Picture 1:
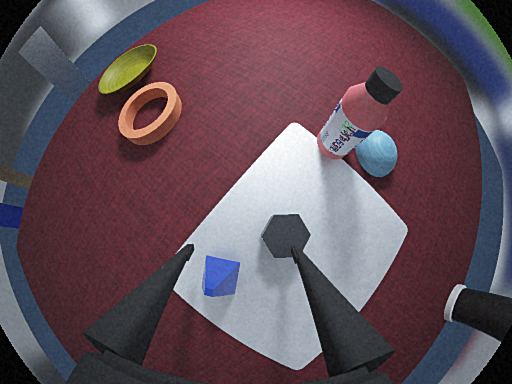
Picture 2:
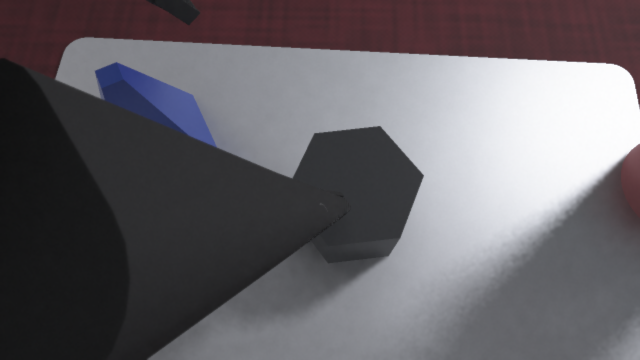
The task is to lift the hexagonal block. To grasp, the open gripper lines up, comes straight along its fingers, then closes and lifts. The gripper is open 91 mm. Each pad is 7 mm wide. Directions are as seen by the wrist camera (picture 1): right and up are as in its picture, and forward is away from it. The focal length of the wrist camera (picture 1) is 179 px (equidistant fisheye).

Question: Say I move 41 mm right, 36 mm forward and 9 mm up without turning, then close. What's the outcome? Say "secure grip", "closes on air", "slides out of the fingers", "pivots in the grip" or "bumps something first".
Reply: secure grip

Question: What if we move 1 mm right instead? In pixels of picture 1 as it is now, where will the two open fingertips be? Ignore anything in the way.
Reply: [195, 246] and [291, 248]

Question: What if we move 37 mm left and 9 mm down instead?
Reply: [161, 251] and [251, 258]

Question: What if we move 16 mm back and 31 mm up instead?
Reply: [186, 216] and [295, 218]
